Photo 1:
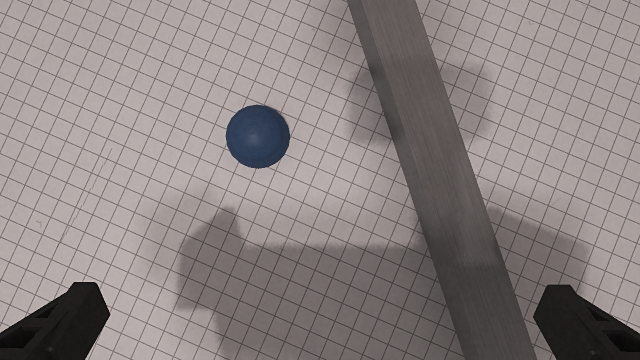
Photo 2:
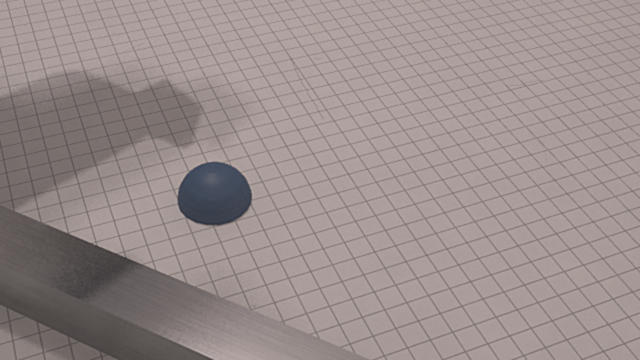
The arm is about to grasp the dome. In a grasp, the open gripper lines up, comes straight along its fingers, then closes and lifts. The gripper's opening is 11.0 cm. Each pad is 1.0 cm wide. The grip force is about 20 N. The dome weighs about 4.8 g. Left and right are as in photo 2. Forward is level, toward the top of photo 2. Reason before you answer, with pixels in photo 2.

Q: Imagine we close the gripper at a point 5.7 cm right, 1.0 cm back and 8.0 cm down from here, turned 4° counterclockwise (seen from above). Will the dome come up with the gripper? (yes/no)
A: Open fingertips: [97, 243] and [288, 112]
Their height above the table: 0.9 cm
Way in: clear.
The fingers overlap it by 0.3 cm from their tips.
They meet a corner or a slope.
That's too steep for friction to hold.
Answer: no
